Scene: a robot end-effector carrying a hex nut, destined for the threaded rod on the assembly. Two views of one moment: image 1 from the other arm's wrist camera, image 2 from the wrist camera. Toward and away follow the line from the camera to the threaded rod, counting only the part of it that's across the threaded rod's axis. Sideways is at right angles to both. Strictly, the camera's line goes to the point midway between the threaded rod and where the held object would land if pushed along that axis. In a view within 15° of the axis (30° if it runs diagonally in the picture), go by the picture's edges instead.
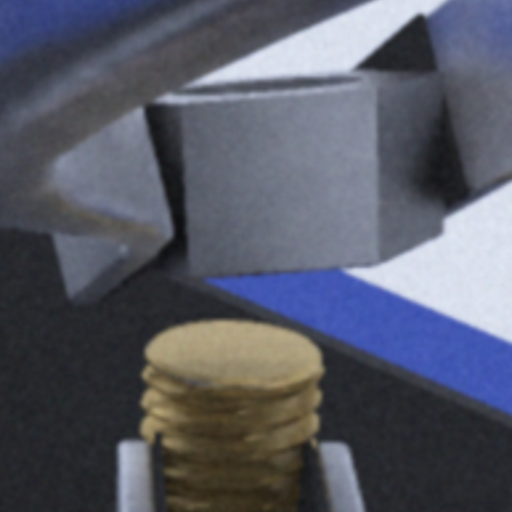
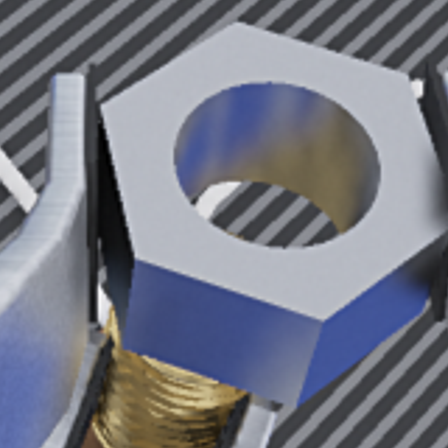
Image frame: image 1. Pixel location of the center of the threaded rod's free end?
x=233, y=348
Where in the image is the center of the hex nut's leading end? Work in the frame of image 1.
x=270, y=249
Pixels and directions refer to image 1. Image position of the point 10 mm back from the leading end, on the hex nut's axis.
x=265, y=129
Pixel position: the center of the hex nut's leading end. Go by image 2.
x=253, y=258
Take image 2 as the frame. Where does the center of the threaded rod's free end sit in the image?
x=202, y=301
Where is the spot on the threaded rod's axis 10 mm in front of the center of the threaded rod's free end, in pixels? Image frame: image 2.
x=220, y=254
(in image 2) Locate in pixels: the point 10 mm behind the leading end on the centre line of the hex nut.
x=270, y=189
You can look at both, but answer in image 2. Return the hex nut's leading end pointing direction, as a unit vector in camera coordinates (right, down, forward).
[-0.06, 0.56, 0.83]
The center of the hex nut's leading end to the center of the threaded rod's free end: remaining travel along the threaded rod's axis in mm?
8 mm
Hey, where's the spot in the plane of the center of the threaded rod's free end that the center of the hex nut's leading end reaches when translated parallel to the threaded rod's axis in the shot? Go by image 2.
x=237, y=298
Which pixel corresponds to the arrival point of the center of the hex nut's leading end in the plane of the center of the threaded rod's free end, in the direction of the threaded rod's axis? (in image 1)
x=264, y=343
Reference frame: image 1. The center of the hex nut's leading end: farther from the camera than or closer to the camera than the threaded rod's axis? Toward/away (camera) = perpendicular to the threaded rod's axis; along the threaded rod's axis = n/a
farther
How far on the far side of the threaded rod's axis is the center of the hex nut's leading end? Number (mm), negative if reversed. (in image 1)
2
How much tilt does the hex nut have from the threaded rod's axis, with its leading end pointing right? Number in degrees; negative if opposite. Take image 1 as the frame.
5.5
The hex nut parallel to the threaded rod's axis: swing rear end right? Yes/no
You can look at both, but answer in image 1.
yes
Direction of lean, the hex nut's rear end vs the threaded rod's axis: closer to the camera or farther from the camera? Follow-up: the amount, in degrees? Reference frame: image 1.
7.4 deg farther
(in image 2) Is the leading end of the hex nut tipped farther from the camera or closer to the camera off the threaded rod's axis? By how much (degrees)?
7.8 deg closer
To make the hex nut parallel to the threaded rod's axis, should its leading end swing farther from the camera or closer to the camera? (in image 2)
farther
